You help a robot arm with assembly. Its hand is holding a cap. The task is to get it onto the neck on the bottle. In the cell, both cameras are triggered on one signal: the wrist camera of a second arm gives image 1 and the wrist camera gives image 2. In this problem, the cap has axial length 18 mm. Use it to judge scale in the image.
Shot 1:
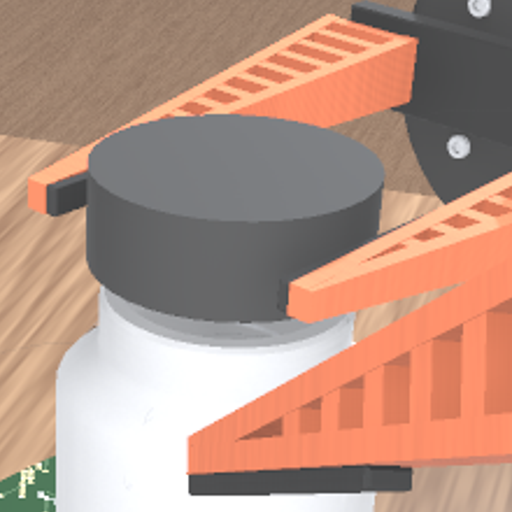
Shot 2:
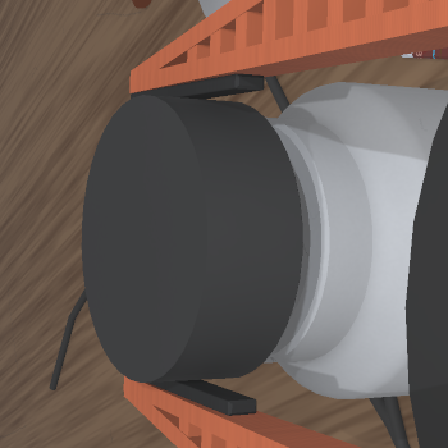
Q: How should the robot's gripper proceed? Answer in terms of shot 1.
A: It's lined up and straight, so guide it straight on.
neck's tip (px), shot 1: (227, 292)
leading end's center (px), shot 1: (229, 260)
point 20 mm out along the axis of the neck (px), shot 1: (234, 185)
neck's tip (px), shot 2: (250, 239)
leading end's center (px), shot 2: (223, 239)
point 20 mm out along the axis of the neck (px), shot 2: (154, 239)
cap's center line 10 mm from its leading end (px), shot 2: (174, 238)
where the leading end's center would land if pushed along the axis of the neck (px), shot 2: (250, 239)
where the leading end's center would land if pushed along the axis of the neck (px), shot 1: (227, 291)
